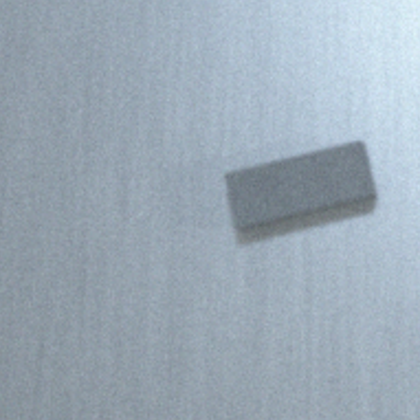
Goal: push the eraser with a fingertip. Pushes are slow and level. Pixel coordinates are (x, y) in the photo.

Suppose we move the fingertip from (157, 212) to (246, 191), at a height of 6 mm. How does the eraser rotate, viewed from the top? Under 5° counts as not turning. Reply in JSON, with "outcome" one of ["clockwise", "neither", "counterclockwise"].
{"outcome": "neither"}
